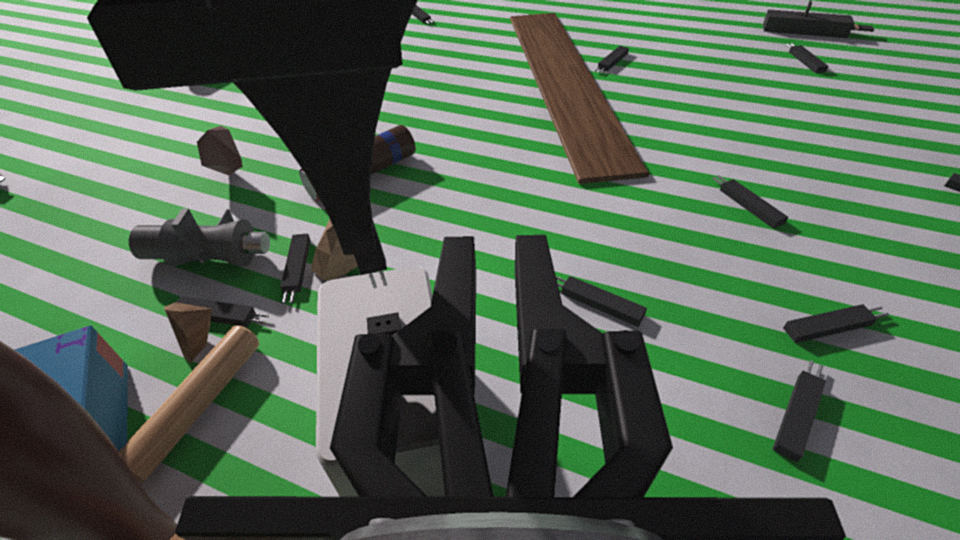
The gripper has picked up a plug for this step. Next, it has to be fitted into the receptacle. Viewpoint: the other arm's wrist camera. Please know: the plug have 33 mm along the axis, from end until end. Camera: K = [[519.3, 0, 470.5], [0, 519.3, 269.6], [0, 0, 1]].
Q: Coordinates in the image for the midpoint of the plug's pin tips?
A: (380, 285)
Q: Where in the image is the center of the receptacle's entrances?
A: (383, 323)
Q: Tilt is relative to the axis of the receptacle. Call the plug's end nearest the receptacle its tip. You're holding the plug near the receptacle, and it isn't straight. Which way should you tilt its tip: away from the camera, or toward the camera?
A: away
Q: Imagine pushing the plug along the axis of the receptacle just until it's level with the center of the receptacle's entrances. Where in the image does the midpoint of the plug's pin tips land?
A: (386, 313)
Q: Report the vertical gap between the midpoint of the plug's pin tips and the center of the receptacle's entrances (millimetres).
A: 10.3 mm
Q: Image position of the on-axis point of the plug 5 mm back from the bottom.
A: (375, 270)
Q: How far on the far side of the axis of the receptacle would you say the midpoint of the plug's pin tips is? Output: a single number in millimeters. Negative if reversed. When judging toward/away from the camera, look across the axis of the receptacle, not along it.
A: +3.0
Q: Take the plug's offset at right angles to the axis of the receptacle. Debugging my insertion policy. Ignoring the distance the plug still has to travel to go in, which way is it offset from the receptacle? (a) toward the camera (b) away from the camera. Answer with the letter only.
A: b
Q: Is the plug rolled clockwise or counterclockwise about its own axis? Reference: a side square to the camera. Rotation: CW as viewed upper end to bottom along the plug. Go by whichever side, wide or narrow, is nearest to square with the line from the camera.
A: Clockwise
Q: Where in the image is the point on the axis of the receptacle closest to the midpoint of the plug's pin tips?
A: (376, 296)
